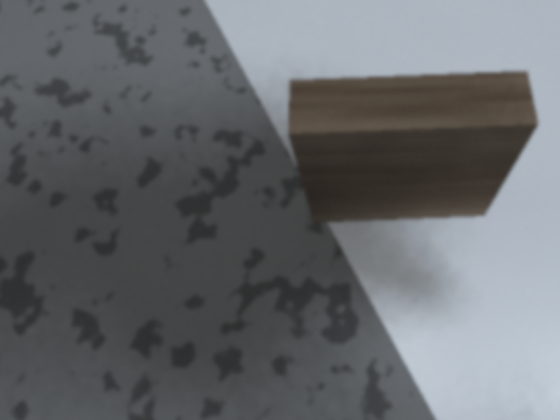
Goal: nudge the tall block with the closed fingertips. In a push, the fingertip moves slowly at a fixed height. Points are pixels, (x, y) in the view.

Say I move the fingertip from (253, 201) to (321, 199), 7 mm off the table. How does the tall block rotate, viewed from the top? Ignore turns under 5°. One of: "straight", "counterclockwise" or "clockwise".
straight
